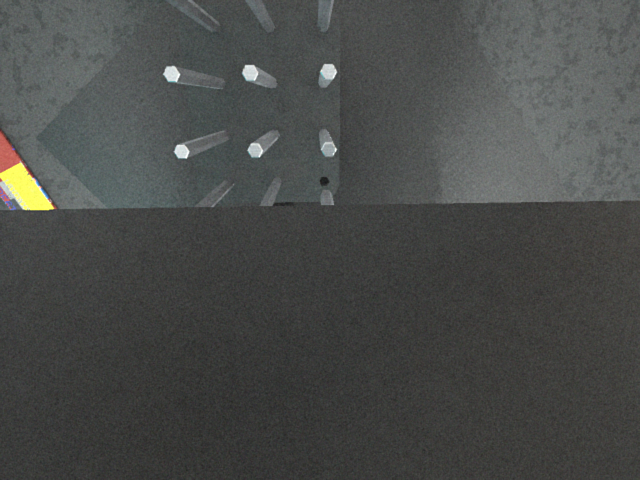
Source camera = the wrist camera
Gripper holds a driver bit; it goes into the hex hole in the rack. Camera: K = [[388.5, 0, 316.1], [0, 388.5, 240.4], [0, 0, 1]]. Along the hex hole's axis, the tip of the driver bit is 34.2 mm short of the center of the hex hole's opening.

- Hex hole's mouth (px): (324,181)
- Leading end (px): (326,195)
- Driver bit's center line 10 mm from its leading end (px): (326,199)
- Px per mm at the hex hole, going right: 1.8
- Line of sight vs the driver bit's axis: 12.8°
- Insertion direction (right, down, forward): [-0.01, -0.34, 0.94]
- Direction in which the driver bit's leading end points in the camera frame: [0.00, -0.33, 0.94]
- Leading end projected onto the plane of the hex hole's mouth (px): (324,181)
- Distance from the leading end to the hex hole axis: 0.1 mm
